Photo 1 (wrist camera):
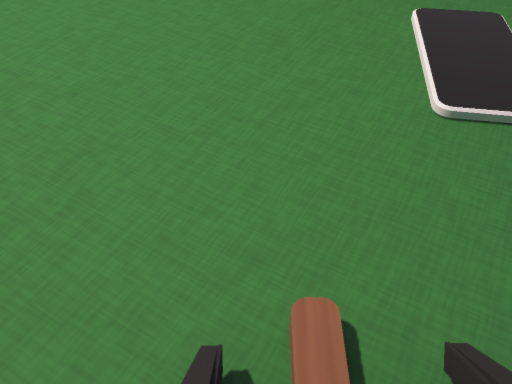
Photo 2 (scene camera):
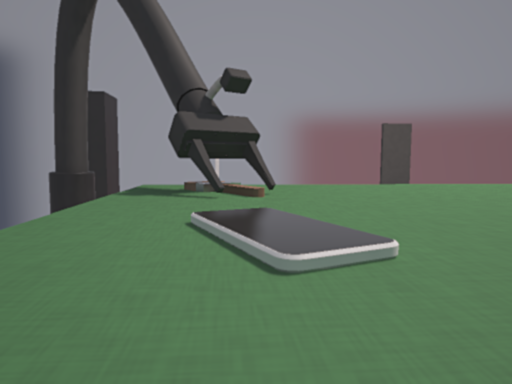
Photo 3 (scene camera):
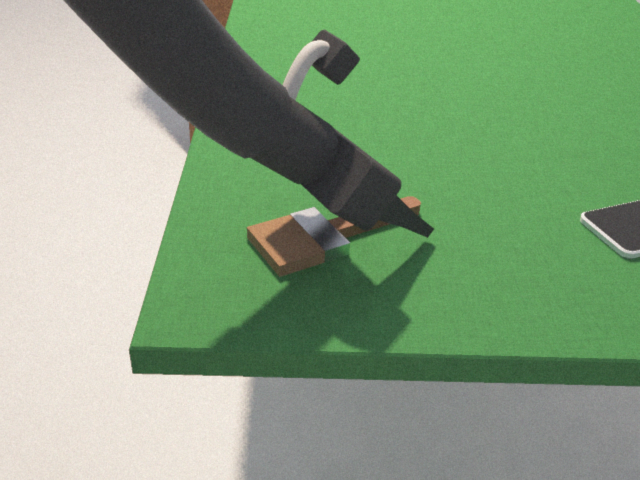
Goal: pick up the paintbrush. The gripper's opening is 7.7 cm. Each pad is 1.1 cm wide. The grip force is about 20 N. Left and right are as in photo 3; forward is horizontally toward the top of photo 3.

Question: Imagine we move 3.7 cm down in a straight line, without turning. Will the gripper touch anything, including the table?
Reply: Yes
